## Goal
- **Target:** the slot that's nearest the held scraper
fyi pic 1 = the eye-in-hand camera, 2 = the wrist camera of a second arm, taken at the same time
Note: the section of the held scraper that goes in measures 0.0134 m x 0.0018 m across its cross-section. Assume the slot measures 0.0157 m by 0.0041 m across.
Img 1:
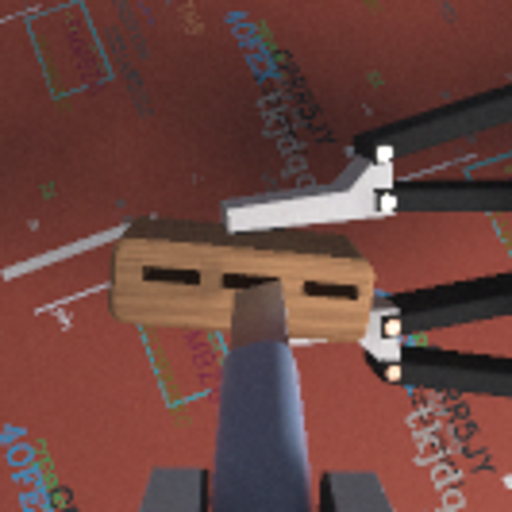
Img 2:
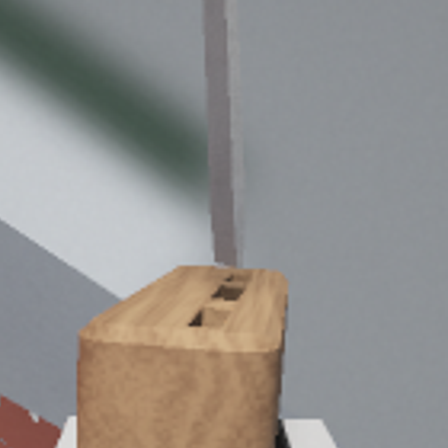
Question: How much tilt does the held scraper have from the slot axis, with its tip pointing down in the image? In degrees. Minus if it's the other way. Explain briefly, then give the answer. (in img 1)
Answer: Tip at x=258, y=287
50 mm back along its center line: x=259, y=353
If it were straight, that would be at x=264, y=337
The difference has a component of 16.3 px down in the image
At about 4.43 px/mm, that's 16.3 / 4.43 = 3.7 mm
Its back end leans asin(3.7 / 50) = 4° that way, so its tip points up in the image
=> -4

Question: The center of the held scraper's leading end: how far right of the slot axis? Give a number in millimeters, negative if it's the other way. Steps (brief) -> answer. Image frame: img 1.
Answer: Tip at x=258, y=287, slot at x=251, y=283
Gap along the axis ≈ 4.5 mm
Pushed straight in, it lands at x=257, y=283
Its miss has a component of 6.4 px right
Scale that way ≈ 3.64 px/mm
Offset = 6.4 / 3.64 = 1.8 mm
=> 1.8

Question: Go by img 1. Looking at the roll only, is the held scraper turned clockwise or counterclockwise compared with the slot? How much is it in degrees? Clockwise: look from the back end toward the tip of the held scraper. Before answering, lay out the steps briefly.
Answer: Across its tip, its midline runs from x=235, y=293 to x=281, y=281
Matched to the slot, that would run from x=234, y=284 to x=281, y=289
So it's rolled about 21° counterclockwise
=> counterclockwise, 21°

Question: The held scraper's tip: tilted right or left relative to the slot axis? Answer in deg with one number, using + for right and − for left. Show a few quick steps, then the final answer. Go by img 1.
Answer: Tip at x=258, y=287
50 mm back along its center line: x=259, y=353
If it were straight, that would be at x=264, y=337
The difference has a component of 4.4 px left
At about 4.61 px/mm, that's 4.4 / 4.61 = 1.0 mm
Its back end leans asin(1.0 / 50) = 1° that way, so its tip points right
=> 1
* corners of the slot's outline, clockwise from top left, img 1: x=223, y=273, x=280, y=278, x=278, y=292, x=222, y=287
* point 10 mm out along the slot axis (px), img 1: x=252, y=291
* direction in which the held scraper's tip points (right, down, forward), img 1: [0.05, -0.36, 0.93]
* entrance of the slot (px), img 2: x=227, y=292
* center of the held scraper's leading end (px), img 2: x=228, y=265
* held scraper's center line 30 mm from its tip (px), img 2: x=221, y=70
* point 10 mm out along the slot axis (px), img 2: x=231, y=228
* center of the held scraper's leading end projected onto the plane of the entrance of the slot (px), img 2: x=226, y=293
